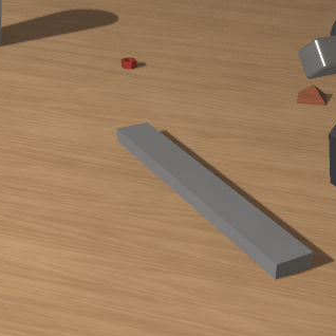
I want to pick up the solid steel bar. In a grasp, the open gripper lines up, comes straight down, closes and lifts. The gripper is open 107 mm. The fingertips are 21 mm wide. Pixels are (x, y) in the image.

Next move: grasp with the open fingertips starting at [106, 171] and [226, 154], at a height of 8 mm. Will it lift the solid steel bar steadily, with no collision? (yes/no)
no
